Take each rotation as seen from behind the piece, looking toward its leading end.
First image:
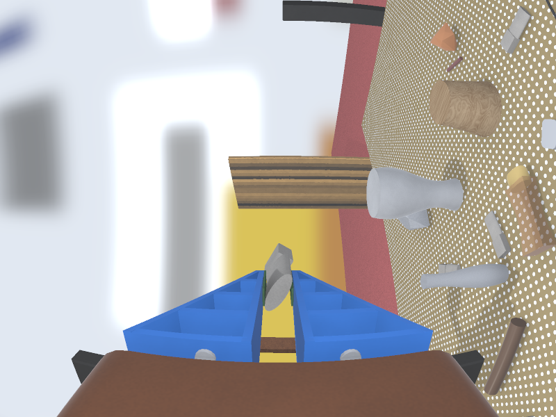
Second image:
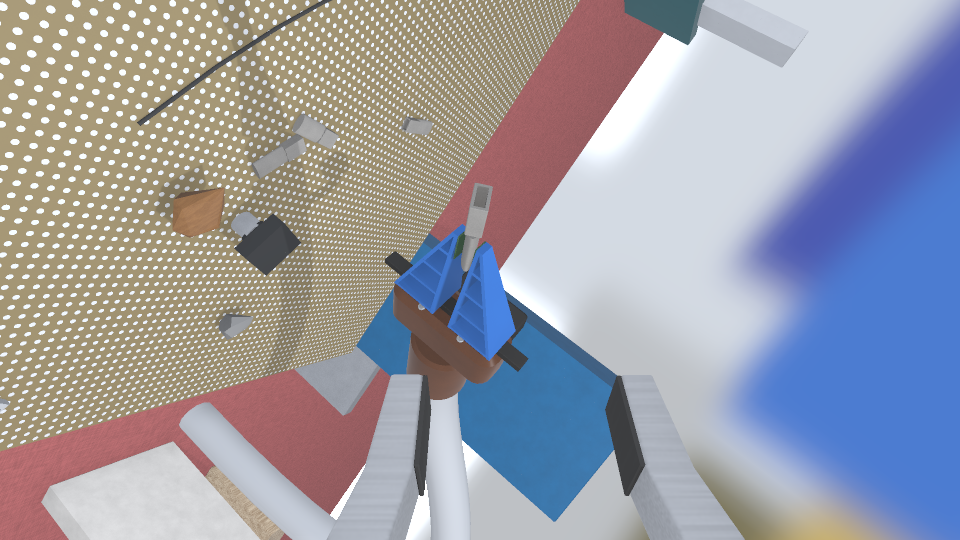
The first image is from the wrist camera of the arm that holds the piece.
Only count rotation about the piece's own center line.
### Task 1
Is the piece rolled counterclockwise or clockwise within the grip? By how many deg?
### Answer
Clockwise, 30°
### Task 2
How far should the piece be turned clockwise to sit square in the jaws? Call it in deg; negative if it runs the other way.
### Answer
-30
